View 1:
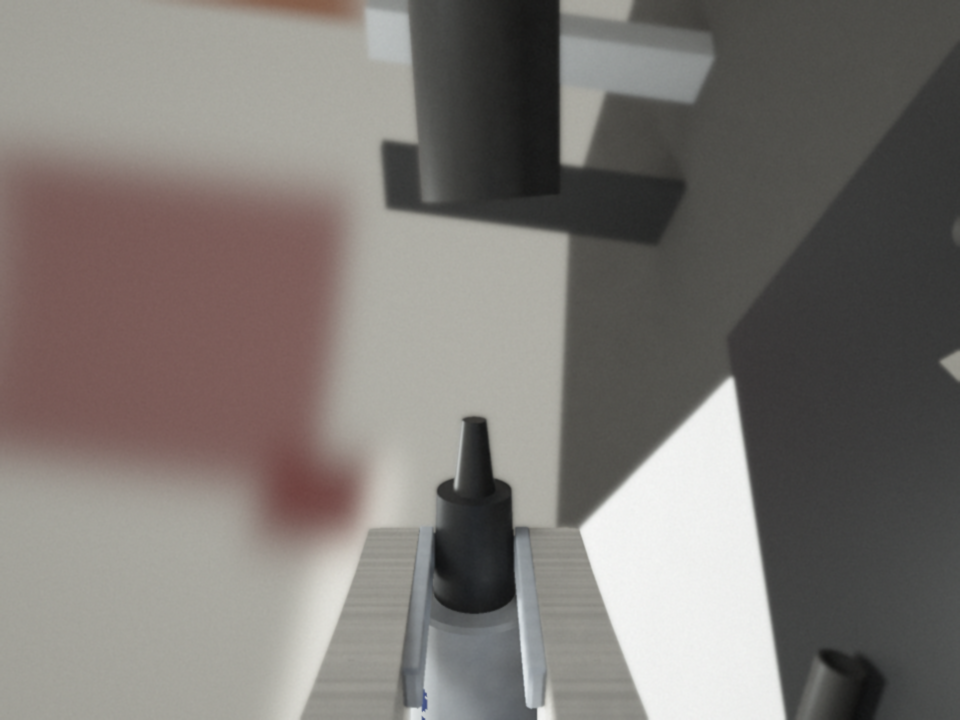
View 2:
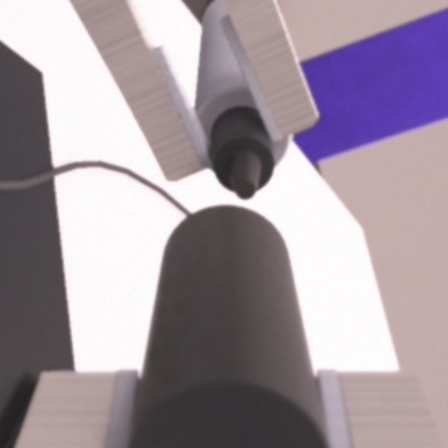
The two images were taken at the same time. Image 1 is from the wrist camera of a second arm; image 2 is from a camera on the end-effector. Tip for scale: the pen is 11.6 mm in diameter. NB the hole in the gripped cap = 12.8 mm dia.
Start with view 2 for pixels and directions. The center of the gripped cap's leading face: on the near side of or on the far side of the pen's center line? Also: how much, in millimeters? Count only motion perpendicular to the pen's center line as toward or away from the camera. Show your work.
View 2: leading end at (225, 264), pen at (245, 190)
View 1: leading end at (491, 199), pen at (474, 419)
Let g be the gap along the axis, d the offset away from view 2's camera, and s the offset to the right in view 2
s ≈ -3.1 mm
In view 2 it looks 9.2 mm out along the axis: 0.41 g + 0.91 d + 0.03 s = 9.2
In view 1 it looks 25.8 mm out along the axis: 0.96 g + 0.26 d + 0.11 s = 25.8
Solving: g = 27.9 mm, d = -2.3 mm
=> near side, 2.3 mm
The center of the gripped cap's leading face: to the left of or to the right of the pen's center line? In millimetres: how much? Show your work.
Leading end at (225, 264), pen at (245, 190)
Gap along the axis ≈ 27.9 mm
Pushed straight on, it lands at (225, 177)
Its miss has a component of 19.9 px left
Scale that way ≈ 6.38 px/mm
Offset = 19.9 / 6.38 = 3.1 mm
=> left, 3.1 mm
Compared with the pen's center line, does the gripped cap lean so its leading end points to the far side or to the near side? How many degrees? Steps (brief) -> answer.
If it were straight, the gripped cap would be seen about 29° from end-on
It's seen about 22° from end-on
Its tail end leans 29 - 22 = 7° to the near side, so its leading end points to the far side
=> far side, 7 deg
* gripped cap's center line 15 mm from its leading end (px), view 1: (485, 58)
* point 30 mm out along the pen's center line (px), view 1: (474, 184)
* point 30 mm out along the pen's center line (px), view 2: (251, 289)
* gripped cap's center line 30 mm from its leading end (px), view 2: (227, 386)
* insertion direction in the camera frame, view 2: [0.02, -0.35, 0.94]
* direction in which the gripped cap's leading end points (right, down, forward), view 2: [0.02, -0.24, 0.97]
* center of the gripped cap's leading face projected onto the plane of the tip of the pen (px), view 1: (489, 427)
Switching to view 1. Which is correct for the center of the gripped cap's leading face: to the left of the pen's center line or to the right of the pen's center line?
right
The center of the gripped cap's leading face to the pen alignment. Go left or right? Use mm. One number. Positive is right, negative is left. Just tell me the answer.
-2.0
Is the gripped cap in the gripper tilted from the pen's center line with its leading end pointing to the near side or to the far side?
far side
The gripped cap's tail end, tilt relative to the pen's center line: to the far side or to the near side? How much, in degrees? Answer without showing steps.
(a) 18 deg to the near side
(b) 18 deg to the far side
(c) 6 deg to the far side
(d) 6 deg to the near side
d
